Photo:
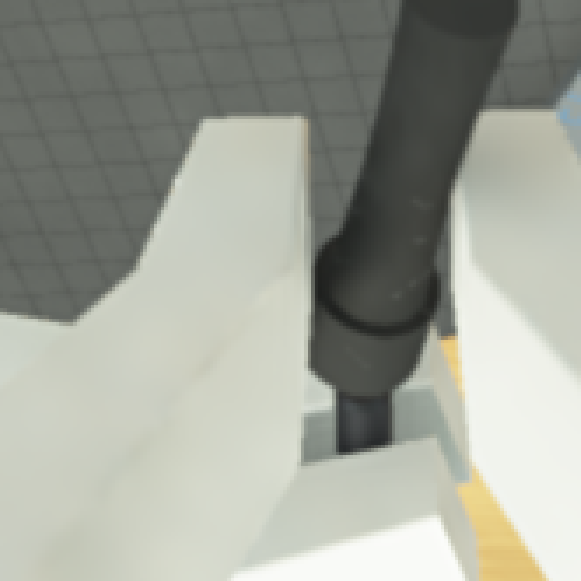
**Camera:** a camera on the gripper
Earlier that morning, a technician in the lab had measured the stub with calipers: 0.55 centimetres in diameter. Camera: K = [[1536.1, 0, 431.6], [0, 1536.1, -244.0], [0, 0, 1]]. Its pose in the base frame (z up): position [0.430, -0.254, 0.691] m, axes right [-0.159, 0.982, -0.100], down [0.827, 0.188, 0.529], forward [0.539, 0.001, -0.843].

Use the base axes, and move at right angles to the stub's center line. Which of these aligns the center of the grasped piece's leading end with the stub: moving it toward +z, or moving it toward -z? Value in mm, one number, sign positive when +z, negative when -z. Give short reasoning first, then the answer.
Move to the right ≈ 0.3 mm, along [-0.15, 0.97, -0.16]
Move further from the camera ≈ 5.7 mm, along [0.08, -0.15, -0.99]
z: 0.3 × -0.16 + 5.7 × -0.99 = -5.7 mm
Answer: -5.7
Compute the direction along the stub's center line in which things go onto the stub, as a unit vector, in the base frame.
[0.99, 0.16, 0.05]
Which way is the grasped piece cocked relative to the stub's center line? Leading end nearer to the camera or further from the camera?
further
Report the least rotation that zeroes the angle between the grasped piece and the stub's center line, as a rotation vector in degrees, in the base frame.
[0, -2, 12]
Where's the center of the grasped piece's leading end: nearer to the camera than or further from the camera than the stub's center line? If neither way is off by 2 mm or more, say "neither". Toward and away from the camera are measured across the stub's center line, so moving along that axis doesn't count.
nearer
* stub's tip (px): (363, 384)
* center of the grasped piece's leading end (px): (358, 341)
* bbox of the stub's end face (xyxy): [340, 365, 386, 403]
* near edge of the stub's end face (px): (363, 403)
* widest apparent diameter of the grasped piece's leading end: 128 px
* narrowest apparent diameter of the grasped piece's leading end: 107 px
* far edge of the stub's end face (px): (362, 365)
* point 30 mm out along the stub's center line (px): (356, 143)
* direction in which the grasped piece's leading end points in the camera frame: [-0.21, 0.82, 0.53]
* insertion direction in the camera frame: [0.00, 0.87, 0.49]
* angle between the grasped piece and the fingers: 68 deg
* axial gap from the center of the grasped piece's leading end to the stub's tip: 12.7 mm
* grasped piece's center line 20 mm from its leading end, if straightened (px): (353, 168)
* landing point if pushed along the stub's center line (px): (361, 437)
